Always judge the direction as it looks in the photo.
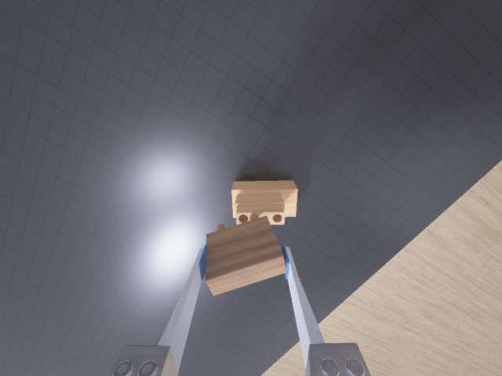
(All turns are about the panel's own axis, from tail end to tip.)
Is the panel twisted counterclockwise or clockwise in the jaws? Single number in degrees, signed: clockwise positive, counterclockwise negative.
-13
